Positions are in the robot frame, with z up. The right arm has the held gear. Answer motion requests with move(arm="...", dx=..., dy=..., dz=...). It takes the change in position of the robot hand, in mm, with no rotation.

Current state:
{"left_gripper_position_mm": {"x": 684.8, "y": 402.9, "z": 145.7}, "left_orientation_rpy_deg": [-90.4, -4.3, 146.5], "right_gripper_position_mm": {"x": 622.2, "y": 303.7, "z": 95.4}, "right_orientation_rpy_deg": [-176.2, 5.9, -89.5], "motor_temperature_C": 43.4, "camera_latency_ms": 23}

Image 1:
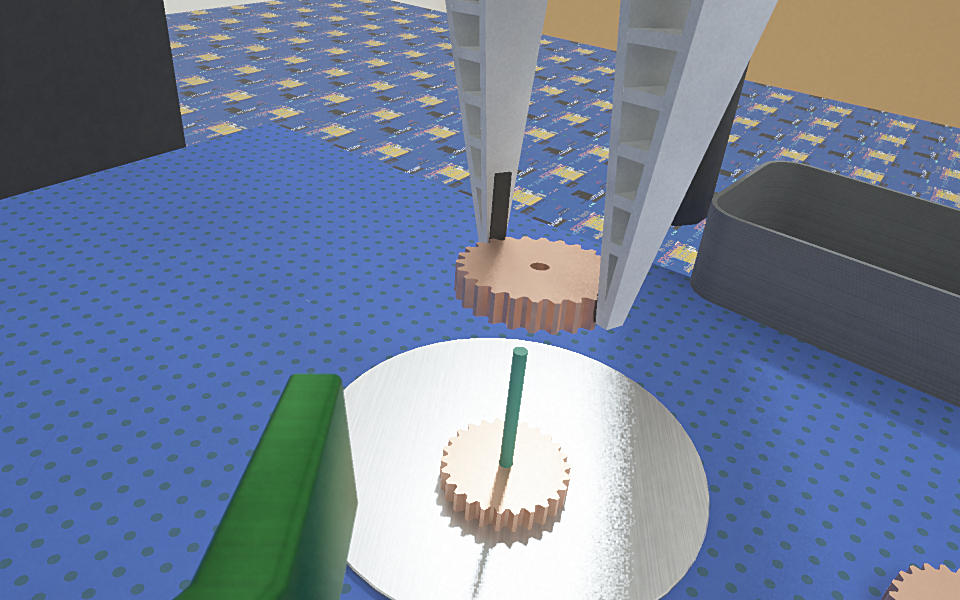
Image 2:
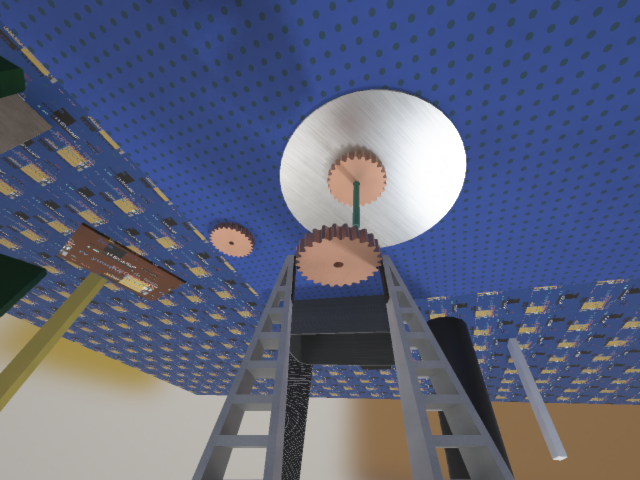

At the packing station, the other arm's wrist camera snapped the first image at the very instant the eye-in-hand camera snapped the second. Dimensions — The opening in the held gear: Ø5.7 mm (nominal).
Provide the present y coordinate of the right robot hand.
303.7
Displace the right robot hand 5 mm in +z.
move(arm="right", dx=0.0, dy=0.0, dz=5.0)
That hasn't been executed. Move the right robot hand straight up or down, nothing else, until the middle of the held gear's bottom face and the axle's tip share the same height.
move(arm="right", dx=0.0, dy=0.0, dz=-30.0)
